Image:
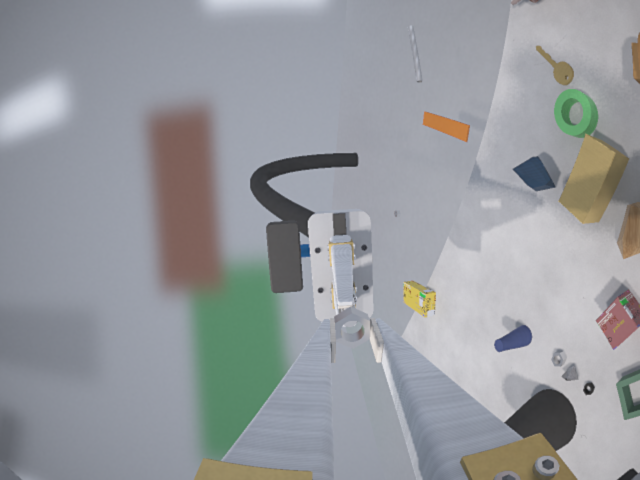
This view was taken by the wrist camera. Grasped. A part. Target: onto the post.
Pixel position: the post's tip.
[349, 320]
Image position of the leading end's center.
[351, 323]
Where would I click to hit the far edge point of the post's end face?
[350, 327]
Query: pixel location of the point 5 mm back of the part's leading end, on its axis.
[352, 329]
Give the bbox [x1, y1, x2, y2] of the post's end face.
[341, 313, 357, 327]
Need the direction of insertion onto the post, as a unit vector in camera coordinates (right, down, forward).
[0.05, -0.15, 0.99]
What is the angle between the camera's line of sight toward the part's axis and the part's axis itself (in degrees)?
26°
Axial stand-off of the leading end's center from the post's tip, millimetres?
26.9 mm
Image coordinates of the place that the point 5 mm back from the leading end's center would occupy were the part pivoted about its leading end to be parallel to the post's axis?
[351, 329]
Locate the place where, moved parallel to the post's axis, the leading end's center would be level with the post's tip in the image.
[348, 299]
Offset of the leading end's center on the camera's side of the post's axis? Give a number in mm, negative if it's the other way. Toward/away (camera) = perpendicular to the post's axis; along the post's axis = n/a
+11.1
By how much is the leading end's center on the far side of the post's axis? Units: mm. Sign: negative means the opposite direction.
-11.1
